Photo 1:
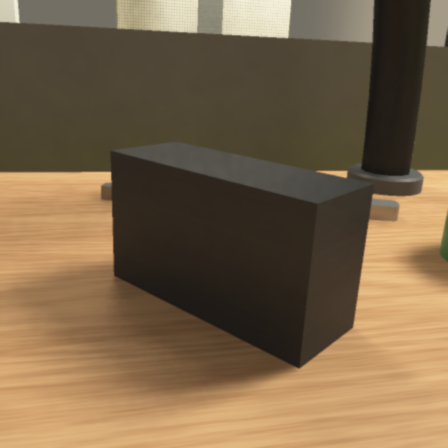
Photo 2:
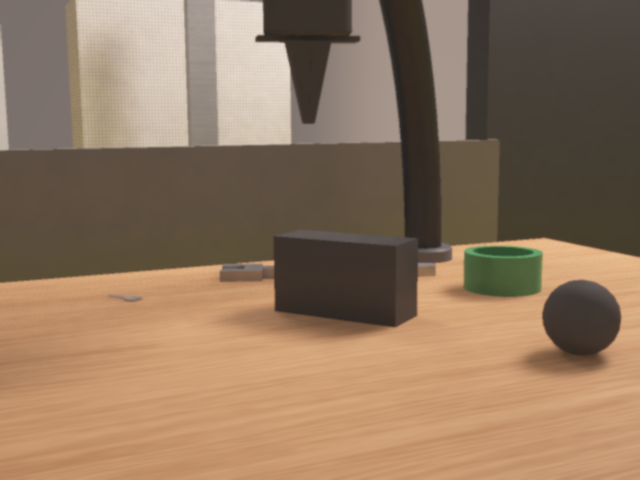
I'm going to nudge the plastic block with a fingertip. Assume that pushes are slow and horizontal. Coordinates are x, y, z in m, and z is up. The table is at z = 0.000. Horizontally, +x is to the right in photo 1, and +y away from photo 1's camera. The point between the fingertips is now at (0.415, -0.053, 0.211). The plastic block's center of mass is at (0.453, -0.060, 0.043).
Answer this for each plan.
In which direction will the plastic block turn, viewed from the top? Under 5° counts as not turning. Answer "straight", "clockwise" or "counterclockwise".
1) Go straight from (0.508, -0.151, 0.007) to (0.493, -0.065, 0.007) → counterclockwise
